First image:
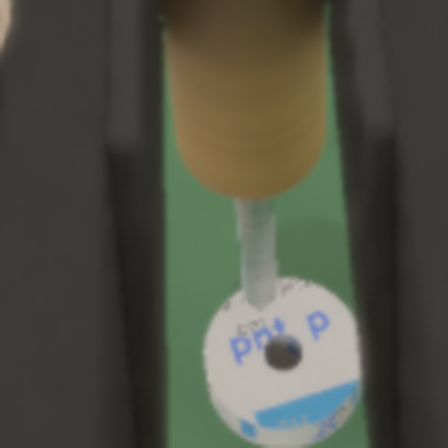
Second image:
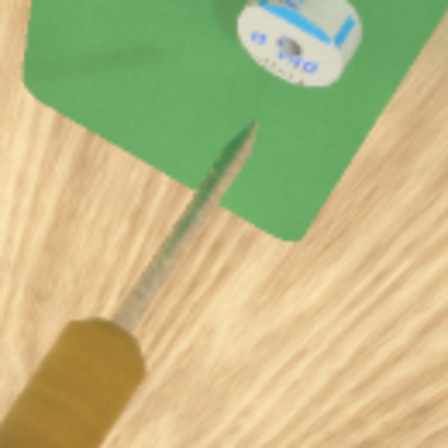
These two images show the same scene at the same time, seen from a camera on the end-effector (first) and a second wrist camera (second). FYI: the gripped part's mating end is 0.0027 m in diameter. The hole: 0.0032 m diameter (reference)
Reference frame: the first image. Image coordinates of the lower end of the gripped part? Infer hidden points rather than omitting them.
(260, 309)
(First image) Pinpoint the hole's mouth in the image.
(283, 352)
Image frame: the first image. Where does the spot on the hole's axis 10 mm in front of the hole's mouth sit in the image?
(279, 306)
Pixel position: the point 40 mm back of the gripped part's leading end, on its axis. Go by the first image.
(247, 70)
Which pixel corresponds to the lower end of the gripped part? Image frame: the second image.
(257, 120)
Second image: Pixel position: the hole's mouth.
(288, 46)
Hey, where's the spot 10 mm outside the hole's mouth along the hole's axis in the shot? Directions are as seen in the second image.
(244, 116)
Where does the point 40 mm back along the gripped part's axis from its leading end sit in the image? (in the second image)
(62, 416)
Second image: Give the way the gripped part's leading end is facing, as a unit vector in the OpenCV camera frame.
[0.55, -0.81, 0.22]
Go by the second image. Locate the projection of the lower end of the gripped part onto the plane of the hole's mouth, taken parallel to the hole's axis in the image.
(299, 55)
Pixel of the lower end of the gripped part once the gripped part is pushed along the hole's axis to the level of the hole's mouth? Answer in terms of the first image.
(264, 352)
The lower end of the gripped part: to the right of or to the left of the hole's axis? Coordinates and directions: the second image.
Right
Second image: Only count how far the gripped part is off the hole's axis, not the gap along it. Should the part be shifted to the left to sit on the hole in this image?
Yes
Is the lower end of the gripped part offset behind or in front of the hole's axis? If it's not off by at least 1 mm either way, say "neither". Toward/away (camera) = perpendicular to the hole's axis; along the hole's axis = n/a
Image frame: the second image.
neither
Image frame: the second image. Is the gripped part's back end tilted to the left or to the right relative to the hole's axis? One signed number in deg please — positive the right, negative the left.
-1
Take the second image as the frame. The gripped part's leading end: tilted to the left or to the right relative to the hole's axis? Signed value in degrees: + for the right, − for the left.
1
